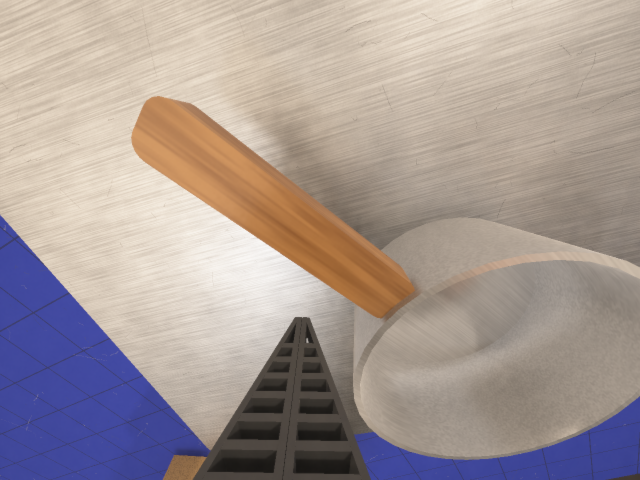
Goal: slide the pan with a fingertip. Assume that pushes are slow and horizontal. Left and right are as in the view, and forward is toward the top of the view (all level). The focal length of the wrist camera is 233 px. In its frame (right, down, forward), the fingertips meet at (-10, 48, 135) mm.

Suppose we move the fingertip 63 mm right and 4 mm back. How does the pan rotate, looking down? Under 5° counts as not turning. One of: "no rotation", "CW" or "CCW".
no rotation

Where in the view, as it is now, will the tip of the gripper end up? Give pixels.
(410, 330)

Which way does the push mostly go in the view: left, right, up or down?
right

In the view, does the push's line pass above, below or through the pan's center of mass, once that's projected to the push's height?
Through it
